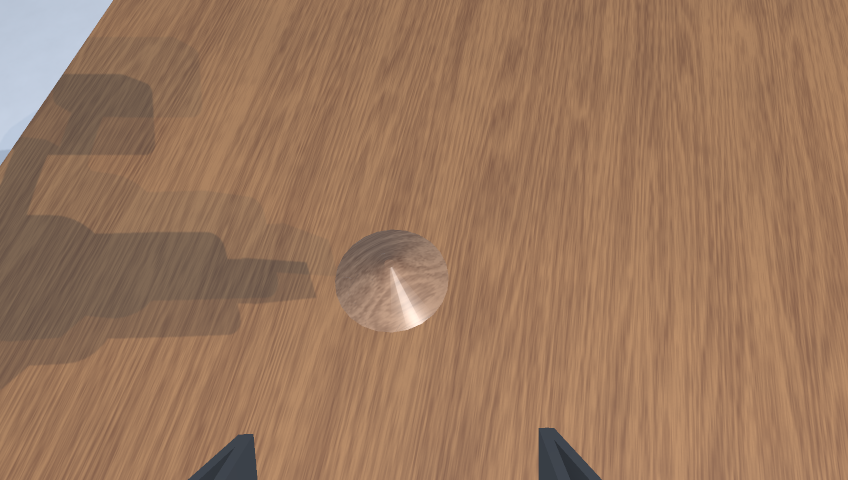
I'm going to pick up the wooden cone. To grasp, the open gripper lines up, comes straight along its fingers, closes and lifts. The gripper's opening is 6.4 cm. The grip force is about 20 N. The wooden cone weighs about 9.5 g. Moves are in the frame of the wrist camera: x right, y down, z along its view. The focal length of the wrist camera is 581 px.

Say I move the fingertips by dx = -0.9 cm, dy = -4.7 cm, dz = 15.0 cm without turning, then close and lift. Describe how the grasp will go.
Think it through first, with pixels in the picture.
Open fingertips: (326, 247) and (458, 243)
Their height above the table: 2.2 cm
Way in: clear.
Between the pads: nothing. They close 0.1 cm short of it.
Answer: The fingers miss it, and close on air.
